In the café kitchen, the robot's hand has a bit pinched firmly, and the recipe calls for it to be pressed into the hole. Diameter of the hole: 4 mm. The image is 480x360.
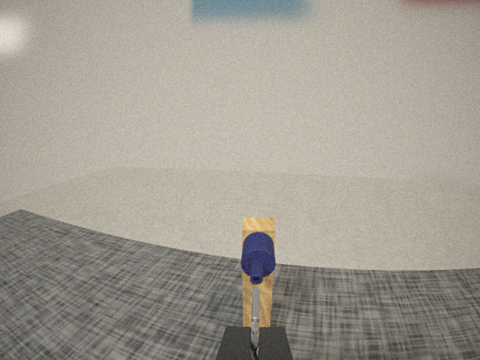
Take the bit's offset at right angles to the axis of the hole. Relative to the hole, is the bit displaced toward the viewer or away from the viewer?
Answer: Away from the viewer

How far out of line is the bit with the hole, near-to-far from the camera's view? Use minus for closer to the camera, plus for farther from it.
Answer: +2.3 mm

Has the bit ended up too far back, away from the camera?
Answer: Yes
